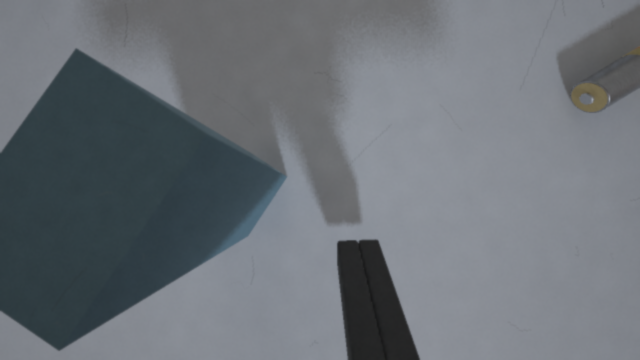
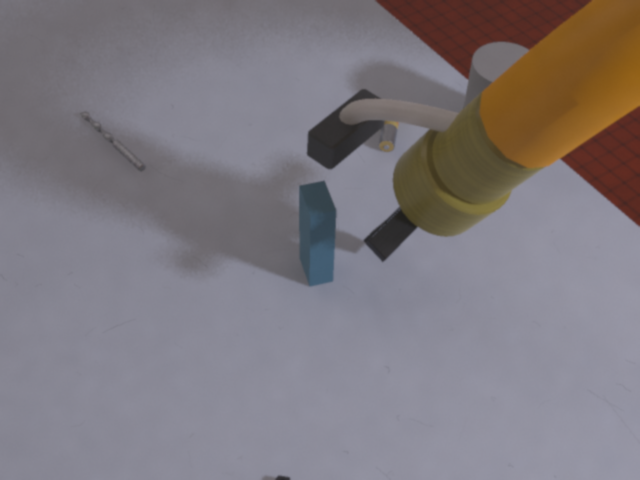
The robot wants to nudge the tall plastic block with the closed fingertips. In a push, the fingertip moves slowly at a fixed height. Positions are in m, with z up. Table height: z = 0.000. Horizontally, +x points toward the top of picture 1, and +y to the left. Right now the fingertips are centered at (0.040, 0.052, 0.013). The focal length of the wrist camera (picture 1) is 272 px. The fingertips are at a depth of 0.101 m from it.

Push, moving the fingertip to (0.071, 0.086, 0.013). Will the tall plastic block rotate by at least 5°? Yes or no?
Yes
